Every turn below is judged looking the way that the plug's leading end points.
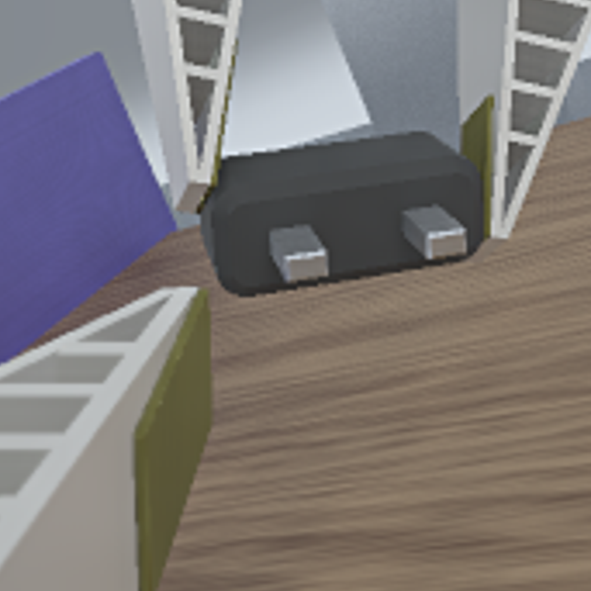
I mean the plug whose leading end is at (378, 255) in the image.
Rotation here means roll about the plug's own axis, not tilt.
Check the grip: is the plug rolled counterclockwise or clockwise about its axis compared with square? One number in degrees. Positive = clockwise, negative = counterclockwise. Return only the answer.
18

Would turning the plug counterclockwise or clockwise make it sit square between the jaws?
Counterclockwise
